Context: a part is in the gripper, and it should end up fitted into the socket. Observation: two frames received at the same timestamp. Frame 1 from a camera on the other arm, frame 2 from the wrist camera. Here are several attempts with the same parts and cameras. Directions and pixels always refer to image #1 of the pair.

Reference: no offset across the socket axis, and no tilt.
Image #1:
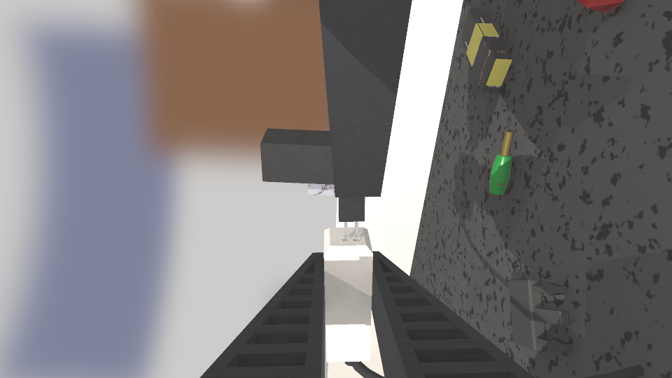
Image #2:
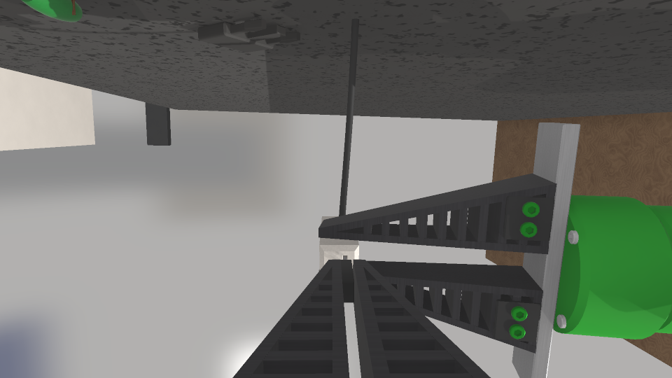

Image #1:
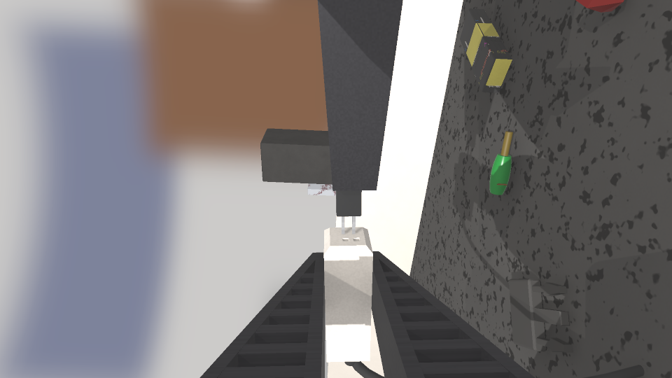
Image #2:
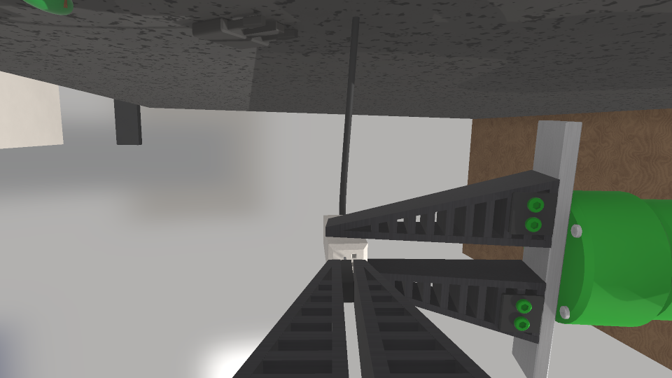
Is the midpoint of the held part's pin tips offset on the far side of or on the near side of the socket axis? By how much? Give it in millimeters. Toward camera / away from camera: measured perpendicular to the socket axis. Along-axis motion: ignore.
Far side, 3.7 mm
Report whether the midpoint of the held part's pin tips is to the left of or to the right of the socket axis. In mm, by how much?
Left, 0.9 mm
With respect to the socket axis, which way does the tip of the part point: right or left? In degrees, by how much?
0 deg
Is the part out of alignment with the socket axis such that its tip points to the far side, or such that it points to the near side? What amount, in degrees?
Near side, 4 deg
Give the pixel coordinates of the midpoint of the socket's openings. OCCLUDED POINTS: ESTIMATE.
[351, 239]

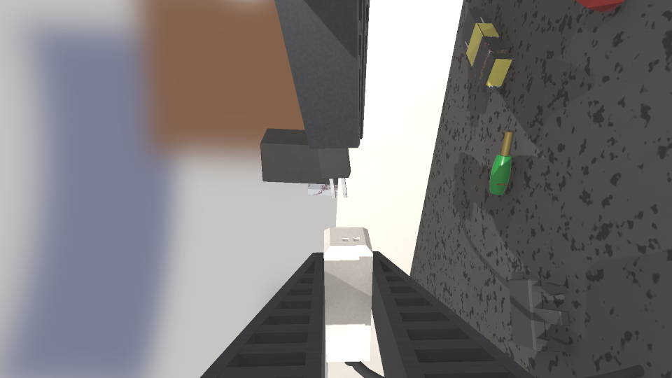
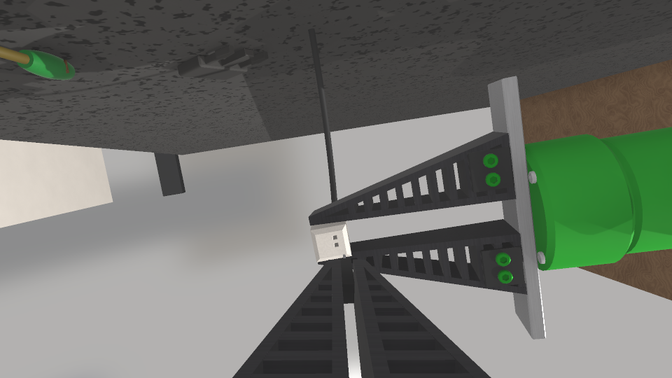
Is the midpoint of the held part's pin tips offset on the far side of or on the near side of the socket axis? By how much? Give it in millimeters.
Near side, 3.1 mm
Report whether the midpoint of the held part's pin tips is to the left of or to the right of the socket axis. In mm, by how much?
Left, 3.5 mm
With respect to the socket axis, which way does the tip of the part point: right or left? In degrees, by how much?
Right, 7 deg
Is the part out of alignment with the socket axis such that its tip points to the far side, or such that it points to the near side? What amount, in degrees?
Far side, 1 deg
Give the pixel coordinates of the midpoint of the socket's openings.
[351, 239]

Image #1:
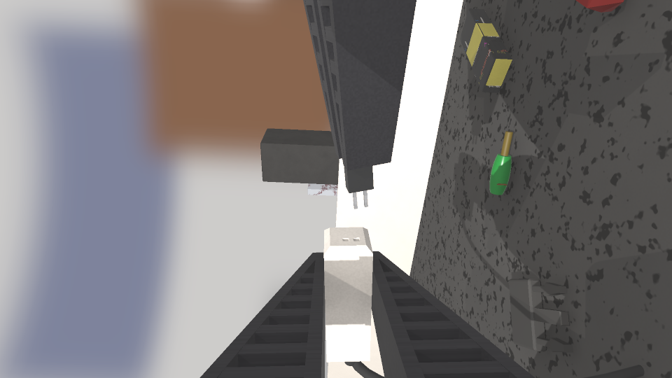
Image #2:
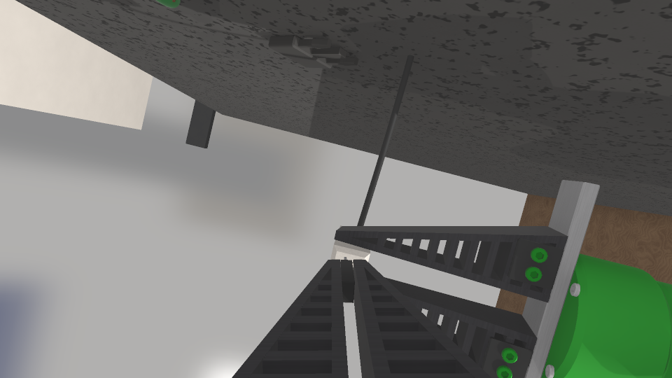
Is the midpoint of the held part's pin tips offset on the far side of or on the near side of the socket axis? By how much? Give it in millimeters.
Far side, 4.5 mm
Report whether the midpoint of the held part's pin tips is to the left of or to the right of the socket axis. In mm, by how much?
Right, 3.1 mm
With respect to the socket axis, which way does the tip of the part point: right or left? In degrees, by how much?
Right, 4 deg
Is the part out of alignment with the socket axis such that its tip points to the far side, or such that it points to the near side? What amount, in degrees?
Far side, 7 deg
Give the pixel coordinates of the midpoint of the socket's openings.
[351, 239]

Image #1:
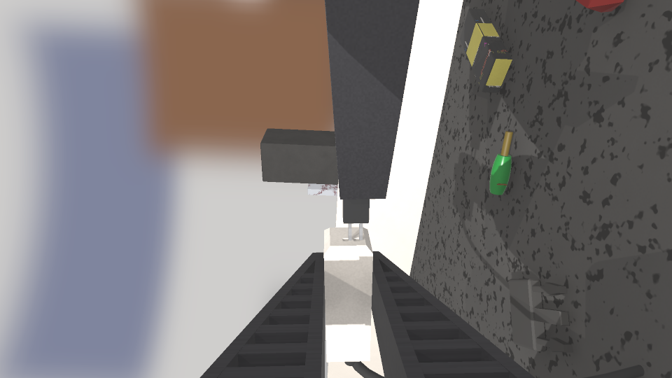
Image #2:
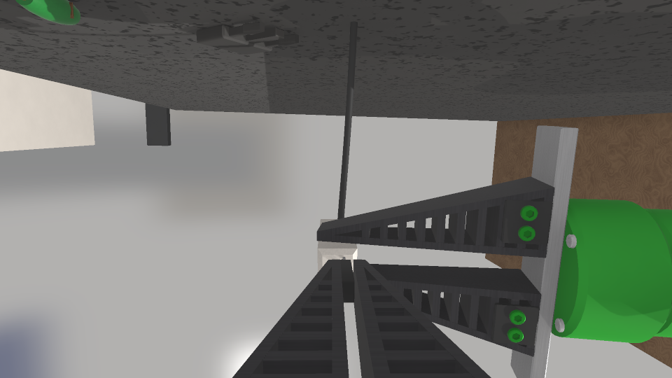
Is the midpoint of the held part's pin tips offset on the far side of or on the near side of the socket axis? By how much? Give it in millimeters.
Near side, 0.2 mm
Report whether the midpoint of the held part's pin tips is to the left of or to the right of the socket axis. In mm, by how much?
Right, 1.4 mm
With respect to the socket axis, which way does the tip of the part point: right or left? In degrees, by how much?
0 deg
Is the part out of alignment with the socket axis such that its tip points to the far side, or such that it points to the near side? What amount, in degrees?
Far side, 1 deg
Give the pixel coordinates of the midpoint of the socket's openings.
[351, 239]

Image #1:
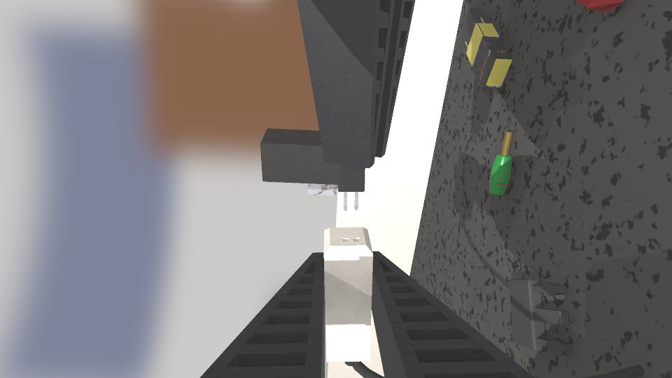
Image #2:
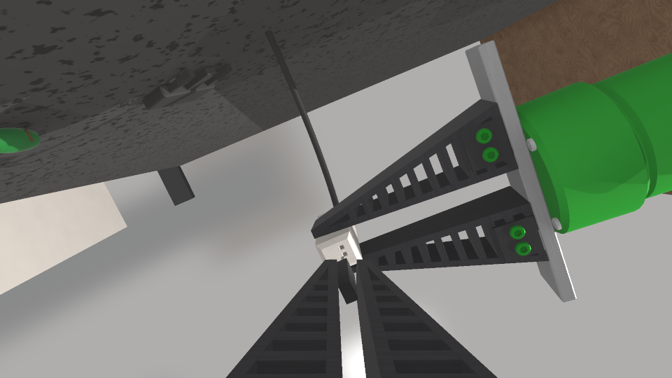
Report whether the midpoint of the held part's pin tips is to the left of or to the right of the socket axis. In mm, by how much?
Left, 0.2 mm
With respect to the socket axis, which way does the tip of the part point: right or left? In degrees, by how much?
0 deg
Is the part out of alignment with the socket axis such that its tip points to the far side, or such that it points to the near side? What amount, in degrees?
0 deg
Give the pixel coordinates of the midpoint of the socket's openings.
[351, 239]
